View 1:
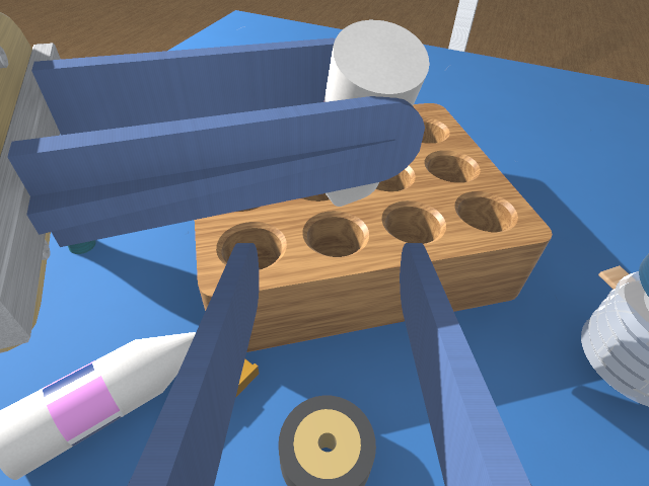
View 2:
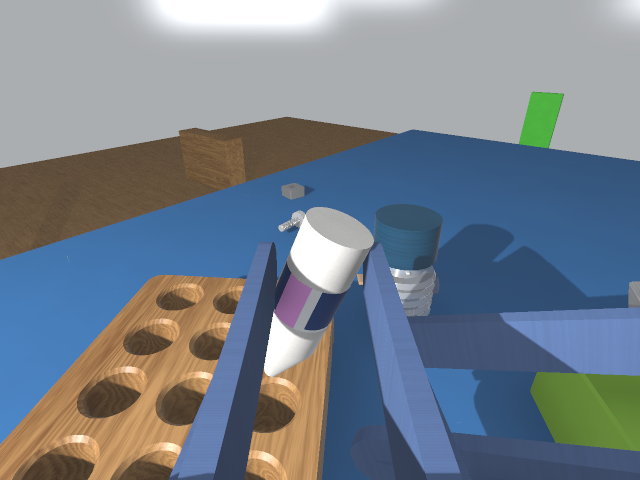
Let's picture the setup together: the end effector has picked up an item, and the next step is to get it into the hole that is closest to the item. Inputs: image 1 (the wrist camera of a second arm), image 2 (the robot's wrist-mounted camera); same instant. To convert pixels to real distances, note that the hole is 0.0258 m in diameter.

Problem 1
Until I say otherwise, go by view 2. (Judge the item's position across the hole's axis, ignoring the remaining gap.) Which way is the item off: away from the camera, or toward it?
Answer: toward
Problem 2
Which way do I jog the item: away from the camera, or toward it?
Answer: away
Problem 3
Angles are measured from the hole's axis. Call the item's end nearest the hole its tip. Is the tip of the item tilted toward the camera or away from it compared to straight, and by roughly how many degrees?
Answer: Away from the camera, 6.9°
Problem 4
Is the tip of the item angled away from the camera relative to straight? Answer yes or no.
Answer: yes
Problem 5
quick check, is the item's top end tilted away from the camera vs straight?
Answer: no
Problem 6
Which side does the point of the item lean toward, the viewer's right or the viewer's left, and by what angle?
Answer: The viewer's left, 20.7°
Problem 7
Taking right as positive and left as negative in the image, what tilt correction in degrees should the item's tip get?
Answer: 20.7°
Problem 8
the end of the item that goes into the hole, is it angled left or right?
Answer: left
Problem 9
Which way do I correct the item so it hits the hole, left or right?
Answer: left
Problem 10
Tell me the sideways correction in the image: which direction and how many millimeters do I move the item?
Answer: Left, 2 mm
